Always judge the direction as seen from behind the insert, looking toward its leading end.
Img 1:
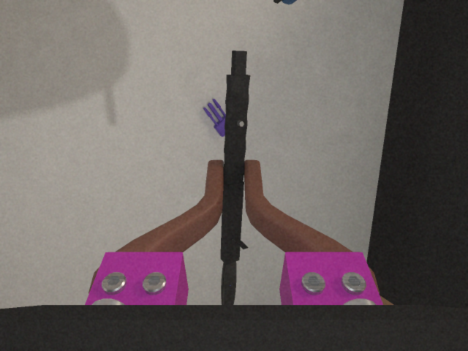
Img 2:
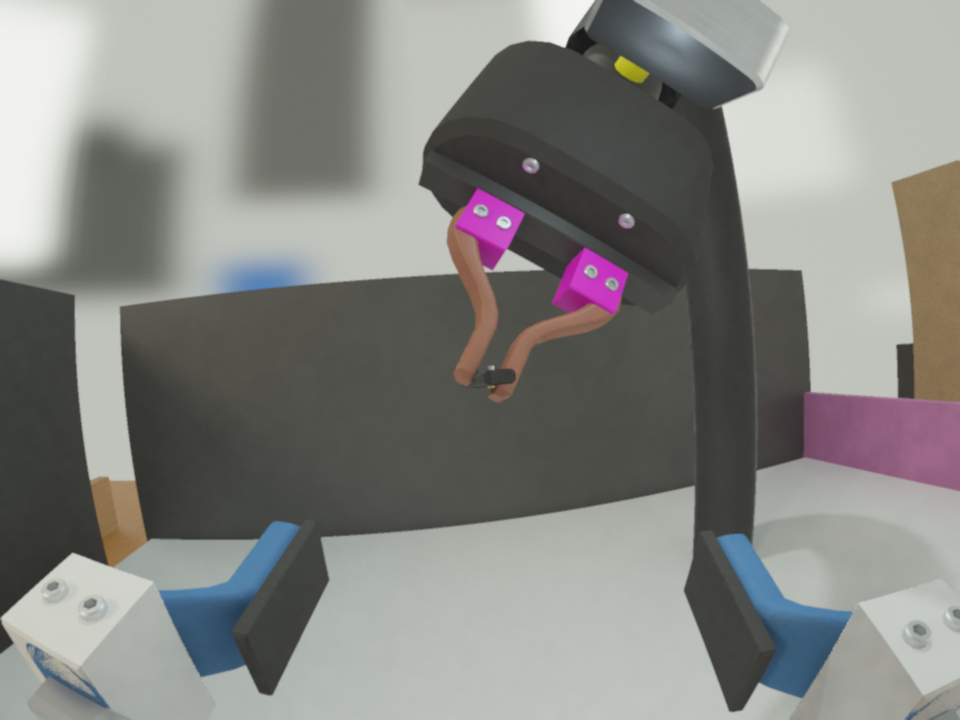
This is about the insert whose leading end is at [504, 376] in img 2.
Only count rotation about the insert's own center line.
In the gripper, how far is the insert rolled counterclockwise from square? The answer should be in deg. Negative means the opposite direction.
-32
